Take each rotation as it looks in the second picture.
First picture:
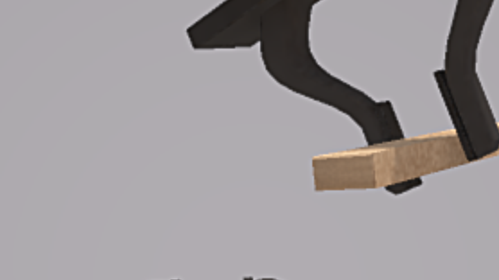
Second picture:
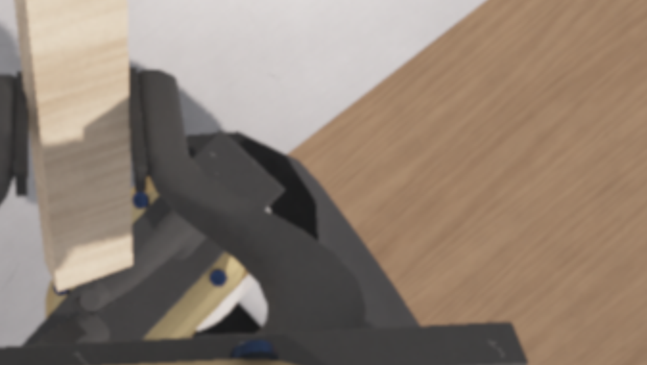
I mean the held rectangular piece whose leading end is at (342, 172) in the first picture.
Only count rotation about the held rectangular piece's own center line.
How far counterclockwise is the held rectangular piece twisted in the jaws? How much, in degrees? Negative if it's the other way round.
19

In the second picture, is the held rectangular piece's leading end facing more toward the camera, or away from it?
away

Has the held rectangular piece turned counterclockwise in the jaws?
yes
